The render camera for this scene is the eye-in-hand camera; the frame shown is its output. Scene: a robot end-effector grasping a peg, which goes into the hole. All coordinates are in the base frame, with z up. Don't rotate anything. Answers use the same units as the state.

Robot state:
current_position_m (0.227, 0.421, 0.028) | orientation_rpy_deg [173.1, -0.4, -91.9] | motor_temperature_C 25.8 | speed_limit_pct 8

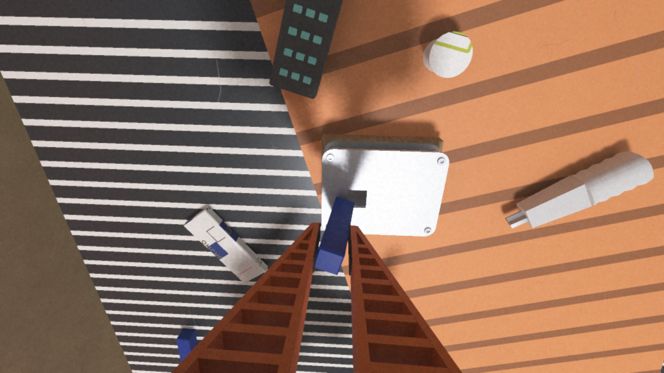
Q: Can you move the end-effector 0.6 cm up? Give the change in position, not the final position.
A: (0.000, 0.000, 0.006)
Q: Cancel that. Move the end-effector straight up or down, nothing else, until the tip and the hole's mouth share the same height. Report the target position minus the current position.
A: (0.000, 0.000, -0.002)
